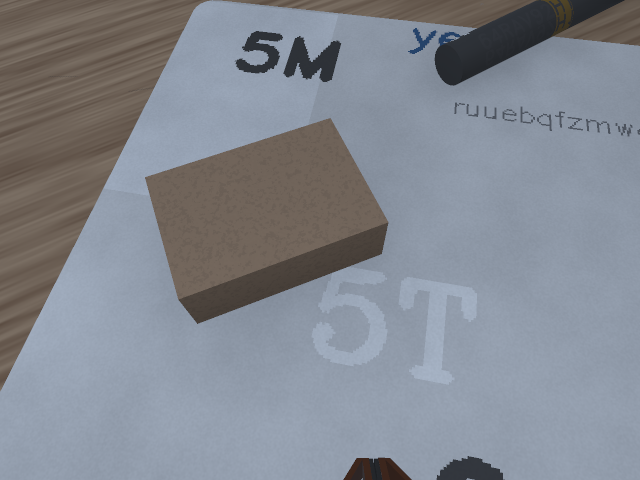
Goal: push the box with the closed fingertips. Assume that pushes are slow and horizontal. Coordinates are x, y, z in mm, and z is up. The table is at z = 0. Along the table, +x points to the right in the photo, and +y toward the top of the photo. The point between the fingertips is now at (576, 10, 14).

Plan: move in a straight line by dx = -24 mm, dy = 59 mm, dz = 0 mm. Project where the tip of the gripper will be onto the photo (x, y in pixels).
(279, 245)

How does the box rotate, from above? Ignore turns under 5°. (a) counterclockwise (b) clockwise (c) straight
c

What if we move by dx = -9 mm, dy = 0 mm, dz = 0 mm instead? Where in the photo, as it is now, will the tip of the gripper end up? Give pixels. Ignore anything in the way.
(333, 466)
